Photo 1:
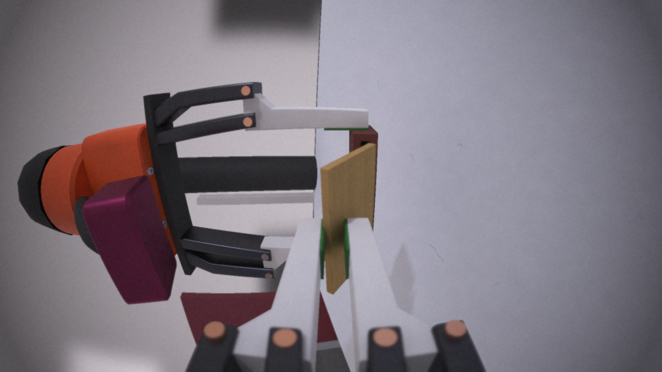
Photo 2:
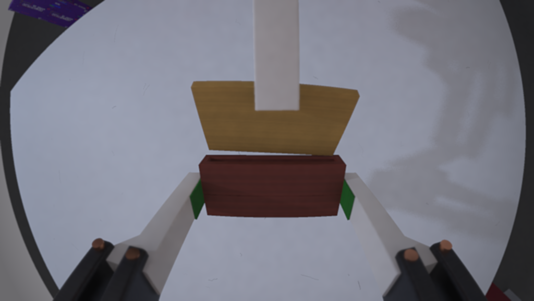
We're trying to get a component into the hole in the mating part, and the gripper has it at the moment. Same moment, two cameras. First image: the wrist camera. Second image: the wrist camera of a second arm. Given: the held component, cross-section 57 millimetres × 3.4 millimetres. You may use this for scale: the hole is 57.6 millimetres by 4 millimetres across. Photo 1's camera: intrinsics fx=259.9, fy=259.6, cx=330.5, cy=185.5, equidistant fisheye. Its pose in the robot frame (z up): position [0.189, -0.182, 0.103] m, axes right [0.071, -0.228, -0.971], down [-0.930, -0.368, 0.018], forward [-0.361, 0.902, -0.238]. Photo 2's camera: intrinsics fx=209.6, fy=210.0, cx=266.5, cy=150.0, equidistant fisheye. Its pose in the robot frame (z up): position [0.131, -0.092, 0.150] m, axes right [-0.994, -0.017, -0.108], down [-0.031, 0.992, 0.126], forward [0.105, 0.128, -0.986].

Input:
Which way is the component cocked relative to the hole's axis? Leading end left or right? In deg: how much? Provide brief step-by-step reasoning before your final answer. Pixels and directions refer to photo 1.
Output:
Leading end at (370, 202)
30 mm back along its center line: (336, 233)
If it were straight, that would be at (381, 236)
The difference has a component of 43.1 px left
At about 2.65 px/mm, that's 43.1 / 2.65 = 16.3 mm
Its rear end leans asin(16.3 / 30) = 33° that way, so its leading end points right
So: Right, 33°
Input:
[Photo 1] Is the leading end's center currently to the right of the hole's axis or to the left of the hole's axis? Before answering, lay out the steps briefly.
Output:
Leading end at (370, 202), hole at (363, 200)
Gap along the axis ≈ 3.2 mm
Pushed straight in, it lands at (369, 199)
Its miss has a component of 6.2 px right
Scale that way ≈ 2.07 px/mm
Offset = 6.2 / 2.07 = 3.0 mm
So: Right
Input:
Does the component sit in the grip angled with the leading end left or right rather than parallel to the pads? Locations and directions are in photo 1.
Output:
Right
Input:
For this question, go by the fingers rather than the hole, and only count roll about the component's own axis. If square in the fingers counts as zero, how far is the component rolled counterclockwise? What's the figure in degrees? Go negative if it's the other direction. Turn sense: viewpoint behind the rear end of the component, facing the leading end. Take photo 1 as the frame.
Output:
1
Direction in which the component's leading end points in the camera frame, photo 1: [0.56, -0.36, 0.75]
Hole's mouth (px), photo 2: (272, 159)
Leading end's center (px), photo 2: (271, 150)
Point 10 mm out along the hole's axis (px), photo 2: (272, 137)
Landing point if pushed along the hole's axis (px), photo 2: (271, 156)
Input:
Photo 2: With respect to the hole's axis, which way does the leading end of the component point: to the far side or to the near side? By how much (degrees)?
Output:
Far side, 33°
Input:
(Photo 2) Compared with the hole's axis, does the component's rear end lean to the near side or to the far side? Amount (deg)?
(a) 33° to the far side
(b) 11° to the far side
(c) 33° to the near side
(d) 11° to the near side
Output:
c
